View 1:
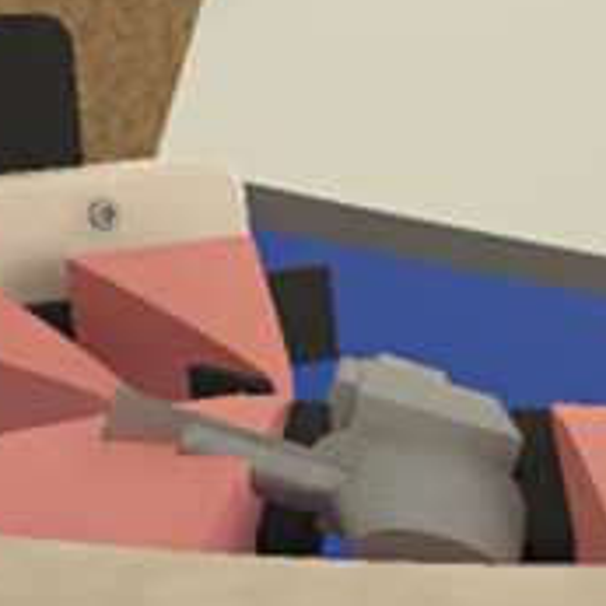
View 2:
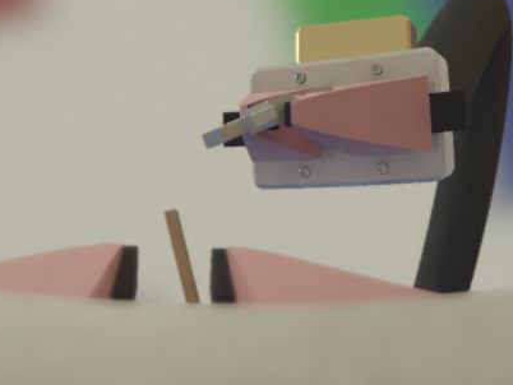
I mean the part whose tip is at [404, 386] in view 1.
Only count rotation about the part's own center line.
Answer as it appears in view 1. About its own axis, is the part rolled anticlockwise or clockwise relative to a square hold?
clockwise
